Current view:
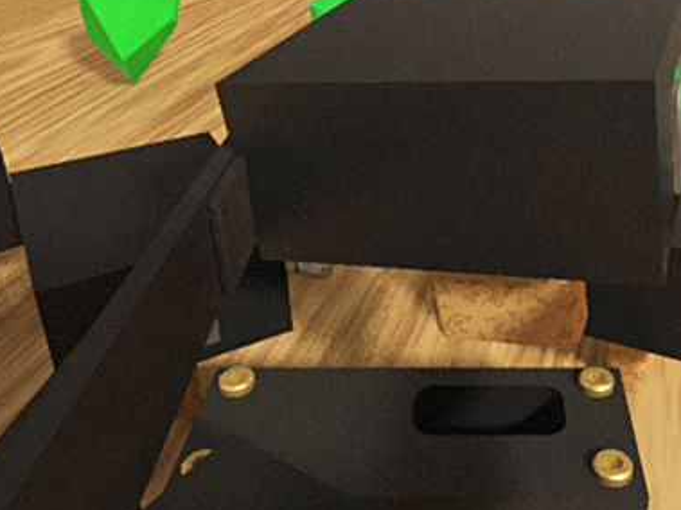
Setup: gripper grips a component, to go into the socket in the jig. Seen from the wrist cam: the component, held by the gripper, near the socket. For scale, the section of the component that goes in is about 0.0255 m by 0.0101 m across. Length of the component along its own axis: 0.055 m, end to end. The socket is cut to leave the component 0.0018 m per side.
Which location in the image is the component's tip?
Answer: (512, 325)

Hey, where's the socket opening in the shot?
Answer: (489, 409)

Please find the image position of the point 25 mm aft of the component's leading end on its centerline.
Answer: (496, 199)

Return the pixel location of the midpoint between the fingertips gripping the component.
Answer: (479, 138)

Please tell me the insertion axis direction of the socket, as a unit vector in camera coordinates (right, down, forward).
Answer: [0.00, 0.91, 0.42]

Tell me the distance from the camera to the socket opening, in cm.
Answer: 16.7 cm

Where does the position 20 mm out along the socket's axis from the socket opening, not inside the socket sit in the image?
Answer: (489, 323)

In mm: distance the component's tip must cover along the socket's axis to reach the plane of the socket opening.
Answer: 23.7 mm

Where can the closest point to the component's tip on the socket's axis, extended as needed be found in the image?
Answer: (489, 307)

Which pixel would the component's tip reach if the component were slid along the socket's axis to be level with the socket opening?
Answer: (510, 429)

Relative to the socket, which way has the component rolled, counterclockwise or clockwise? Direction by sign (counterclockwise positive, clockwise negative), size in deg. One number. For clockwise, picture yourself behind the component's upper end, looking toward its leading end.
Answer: -17.2

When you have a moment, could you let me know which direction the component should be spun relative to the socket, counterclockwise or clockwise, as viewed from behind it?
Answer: Counterclockwise

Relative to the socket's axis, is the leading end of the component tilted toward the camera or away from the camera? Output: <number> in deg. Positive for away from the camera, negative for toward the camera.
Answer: -0.3

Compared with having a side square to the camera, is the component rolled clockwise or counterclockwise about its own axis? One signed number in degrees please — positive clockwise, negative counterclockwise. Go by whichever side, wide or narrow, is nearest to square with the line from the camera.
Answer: 19.7

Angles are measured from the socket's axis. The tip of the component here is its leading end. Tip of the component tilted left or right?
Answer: Right

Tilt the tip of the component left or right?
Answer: Left

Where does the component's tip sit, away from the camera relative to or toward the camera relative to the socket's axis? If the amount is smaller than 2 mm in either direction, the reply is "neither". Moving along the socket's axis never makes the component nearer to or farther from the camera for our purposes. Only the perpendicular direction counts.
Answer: toward

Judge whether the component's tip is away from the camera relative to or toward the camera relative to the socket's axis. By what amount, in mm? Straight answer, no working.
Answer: 5.3 mm toward

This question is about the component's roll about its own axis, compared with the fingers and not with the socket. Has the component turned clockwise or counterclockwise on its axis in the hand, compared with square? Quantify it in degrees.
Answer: 17.2° clockwise

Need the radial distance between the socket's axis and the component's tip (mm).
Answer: 6.7
